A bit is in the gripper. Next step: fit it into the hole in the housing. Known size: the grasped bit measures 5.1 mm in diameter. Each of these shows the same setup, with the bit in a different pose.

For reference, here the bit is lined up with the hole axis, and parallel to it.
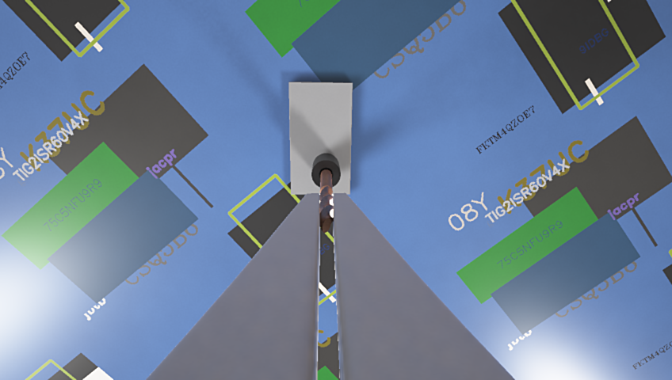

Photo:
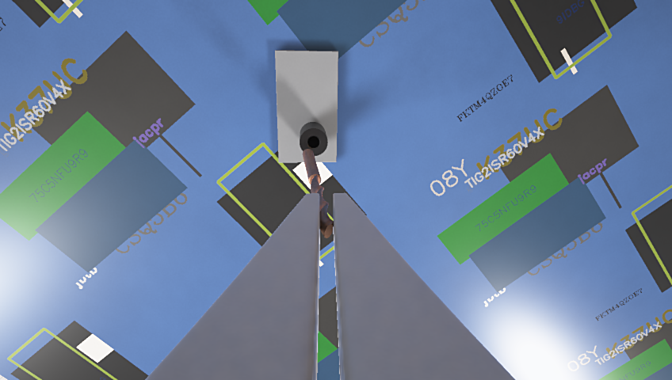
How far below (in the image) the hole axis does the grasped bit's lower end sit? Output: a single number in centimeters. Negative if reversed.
0.3
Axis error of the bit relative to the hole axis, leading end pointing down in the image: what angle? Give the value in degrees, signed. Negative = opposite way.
-6
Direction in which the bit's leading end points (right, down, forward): [-0.16, -0.43, 0.89]

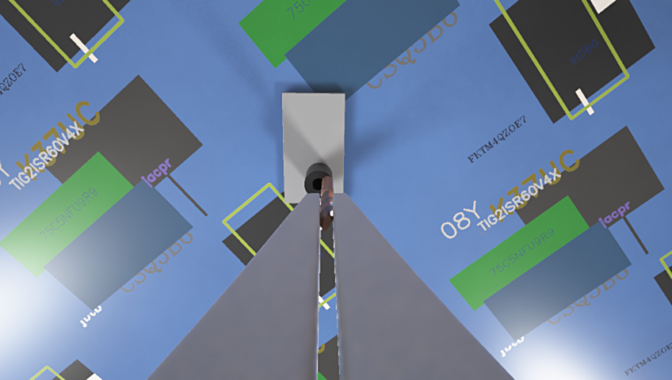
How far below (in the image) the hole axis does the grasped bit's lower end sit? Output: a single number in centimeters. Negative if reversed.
-0.2
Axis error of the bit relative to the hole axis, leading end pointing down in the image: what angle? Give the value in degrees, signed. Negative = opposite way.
3
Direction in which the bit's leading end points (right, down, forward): [-0.02, -0.21, 0.98]

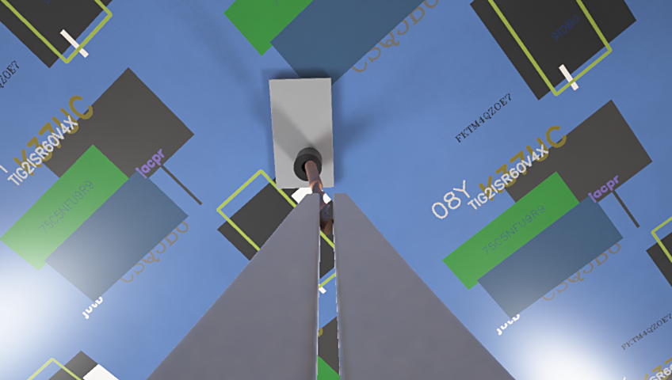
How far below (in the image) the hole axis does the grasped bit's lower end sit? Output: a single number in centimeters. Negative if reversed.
-0.2
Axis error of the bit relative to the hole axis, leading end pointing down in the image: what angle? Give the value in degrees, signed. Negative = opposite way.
-5
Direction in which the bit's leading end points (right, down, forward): [-0.14, -0.33, 0.93]

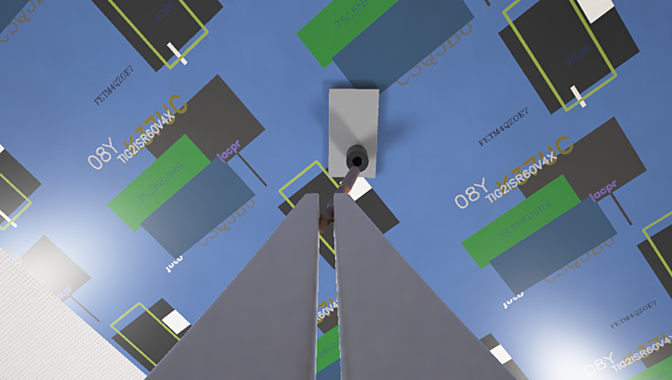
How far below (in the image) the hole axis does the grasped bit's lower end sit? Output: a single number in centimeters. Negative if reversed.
-0.8
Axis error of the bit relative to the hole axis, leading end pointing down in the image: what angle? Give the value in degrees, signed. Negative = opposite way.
1
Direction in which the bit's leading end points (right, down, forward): [0.18, -0.29, 0.94]

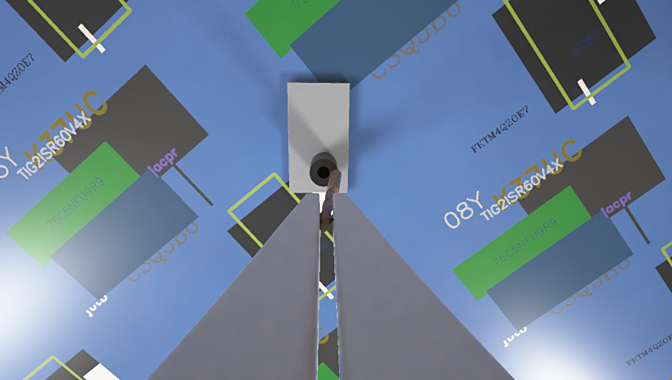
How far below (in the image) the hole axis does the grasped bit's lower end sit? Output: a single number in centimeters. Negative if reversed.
0.0
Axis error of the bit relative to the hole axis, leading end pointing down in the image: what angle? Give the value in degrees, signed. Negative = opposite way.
0
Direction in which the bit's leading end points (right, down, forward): [0.05, -0.26, 0.96]

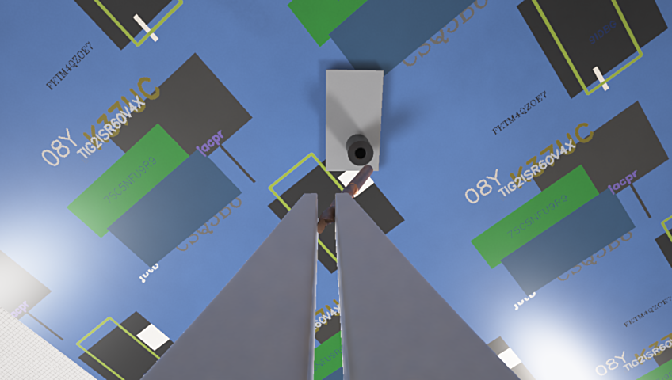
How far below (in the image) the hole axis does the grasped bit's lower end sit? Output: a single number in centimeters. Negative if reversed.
0.1
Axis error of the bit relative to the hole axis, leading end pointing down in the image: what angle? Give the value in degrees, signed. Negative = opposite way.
1
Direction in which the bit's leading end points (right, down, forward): [0.28, -0.30, 0.91]

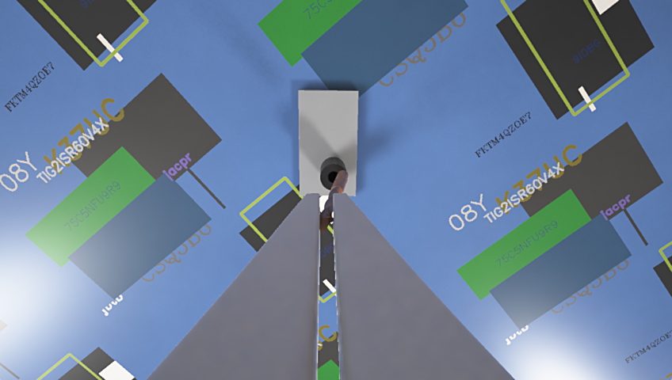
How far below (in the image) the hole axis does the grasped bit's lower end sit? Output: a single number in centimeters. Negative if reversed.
-0.4
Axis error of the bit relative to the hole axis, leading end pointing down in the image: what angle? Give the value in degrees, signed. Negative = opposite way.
0
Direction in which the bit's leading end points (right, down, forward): [0.10, -0.26, 0.96]
